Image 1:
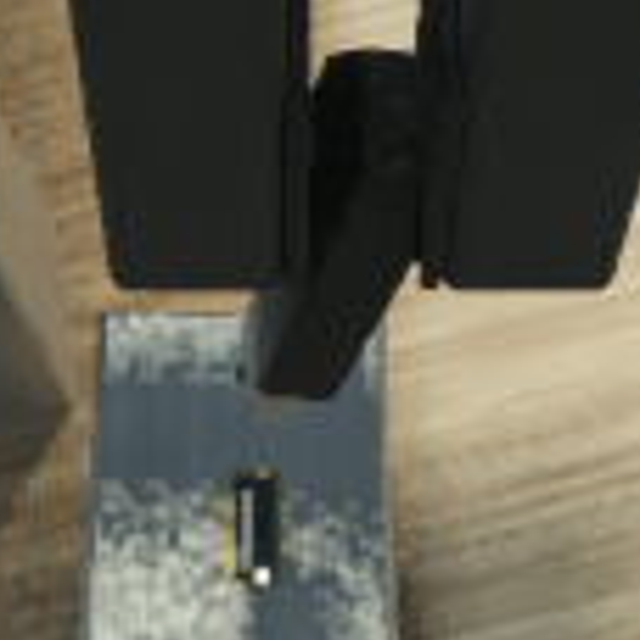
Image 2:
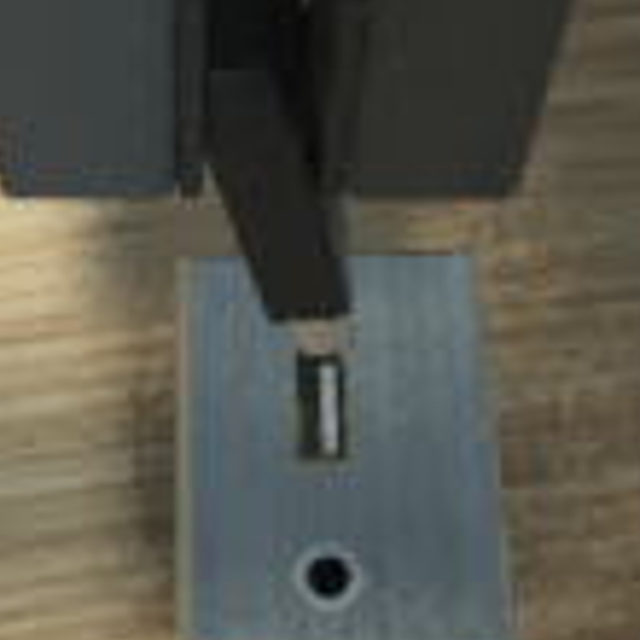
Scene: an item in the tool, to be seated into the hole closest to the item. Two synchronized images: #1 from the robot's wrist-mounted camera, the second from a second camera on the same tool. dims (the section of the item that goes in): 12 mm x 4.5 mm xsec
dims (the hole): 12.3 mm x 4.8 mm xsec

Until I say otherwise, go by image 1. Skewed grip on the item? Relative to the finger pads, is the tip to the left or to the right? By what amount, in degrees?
12° left
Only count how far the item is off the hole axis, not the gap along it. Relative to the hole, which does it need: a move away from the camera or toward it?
toward
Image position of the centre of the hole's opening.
[254, 527]
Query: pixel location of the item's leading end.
[267, 366]
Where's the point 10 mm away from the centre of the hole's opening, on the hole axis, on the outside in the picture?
[258, 490]
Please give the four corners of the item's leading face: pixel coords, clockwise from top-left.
[245, 308], [290, 312], [290, 425], [243, 421]
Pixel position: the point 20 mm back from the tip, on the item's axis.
[316, 266]
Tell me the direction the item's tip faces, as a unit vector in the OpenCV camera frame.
[-0.21, 0.50, 0.84]
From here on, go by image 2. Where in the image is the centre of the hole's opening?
[321, 405]
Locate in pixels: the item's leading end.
[327, 295]
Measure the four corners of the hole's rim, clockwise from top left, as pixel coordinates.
[296, 353], [341, 352], [346, 460], [300, 460]
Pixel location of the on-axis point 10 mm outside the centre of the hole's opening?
[322, 364]
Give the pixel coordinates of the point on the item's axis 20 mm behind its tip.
[291, 181]
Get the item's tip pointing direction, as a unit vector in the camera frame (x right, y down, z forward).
[0.21, 0.55, 0.81]
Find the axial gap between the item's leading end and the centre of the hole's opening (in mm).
31.6
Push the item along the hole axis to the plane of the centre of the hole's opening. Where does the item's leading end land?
[321, 435]
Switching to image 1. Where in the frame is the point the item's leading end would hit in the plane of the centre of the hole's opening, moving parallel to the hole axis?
[256, 498]
